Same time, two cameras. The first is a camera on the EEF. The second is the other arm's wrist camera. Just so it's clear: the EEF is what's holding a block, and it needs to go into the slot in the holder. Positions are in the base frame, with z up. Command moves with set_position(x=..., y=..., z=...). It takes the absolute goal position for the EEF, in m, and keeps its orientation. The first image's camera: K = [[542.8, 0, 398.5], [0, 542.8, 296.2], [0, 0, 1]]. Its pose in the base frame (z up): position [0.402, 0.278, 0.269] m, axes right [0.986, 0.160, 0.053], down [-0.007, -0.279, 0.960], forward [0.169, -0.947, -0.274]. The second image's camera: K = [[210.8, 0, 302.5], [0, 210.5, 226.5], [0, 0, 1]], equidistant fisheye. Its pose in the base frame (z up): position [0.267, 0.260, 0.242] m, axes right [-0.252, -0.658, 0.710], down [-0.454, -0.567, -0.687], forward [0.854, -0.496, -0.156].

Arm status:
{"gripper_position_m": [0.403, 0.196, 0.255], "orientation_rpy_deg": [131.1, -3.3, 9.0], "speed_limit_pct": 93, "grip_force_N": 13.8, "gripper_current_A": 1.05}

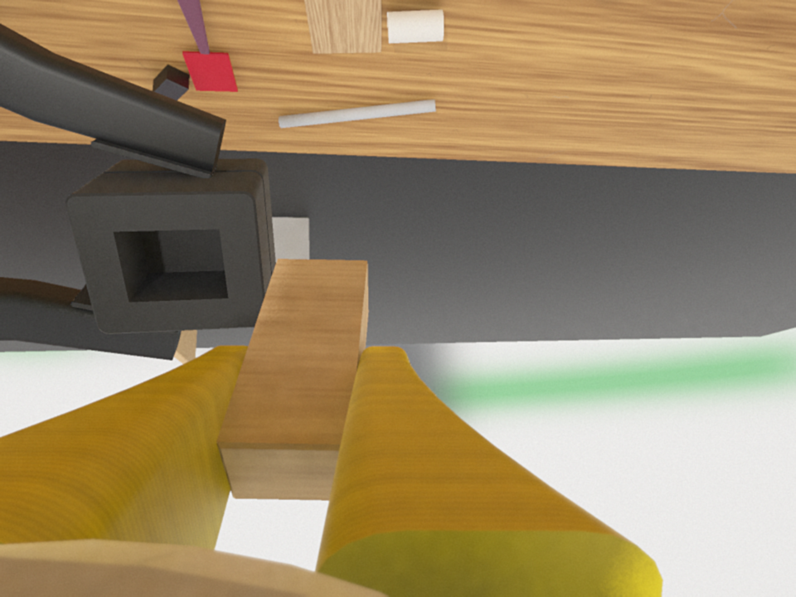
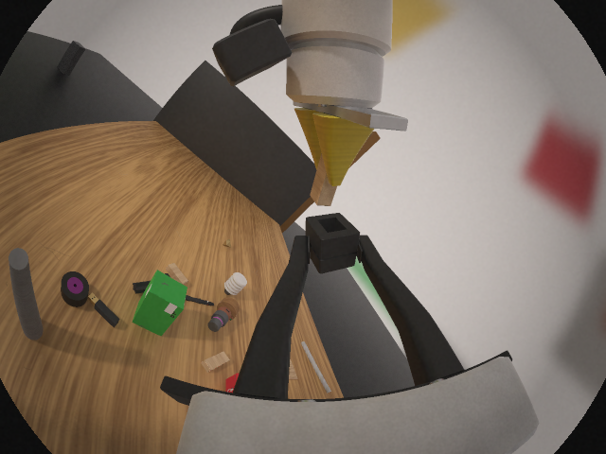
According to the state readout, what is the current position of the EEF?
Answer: [0.403, 0.196, 0.255]
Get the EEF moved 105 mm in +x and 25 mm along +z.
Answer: set_position(x=0.508, y=0.196, z=0.280)
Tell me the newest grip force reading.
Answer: 13.8 N
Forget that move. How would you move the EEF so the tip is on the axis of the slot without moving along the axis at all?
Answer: set_position(x=0.376, y=0.196, z=0.254)
